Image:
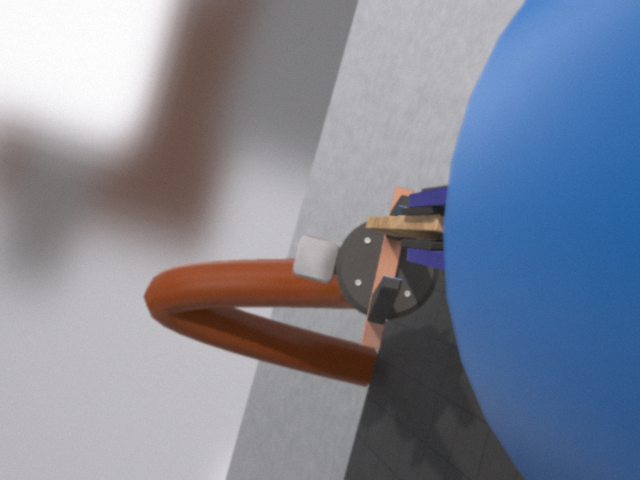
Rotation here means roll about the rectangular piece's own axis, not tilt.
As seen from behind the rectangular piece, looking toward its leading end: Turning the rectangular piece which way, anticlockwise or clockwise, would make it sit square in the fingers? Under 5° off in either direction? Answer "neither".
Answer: Anticlockwise

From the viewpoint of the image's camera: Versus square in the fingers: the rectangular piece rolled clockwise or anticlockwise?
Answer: Clockwise

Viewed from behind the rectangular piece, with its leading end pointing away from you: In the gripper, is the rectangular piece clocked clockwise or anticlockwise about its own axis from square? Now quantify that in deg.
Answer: Clockwise, 14°

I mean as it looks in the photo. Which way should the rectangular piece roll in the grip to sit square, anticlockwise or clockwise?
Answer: Anticlockwise
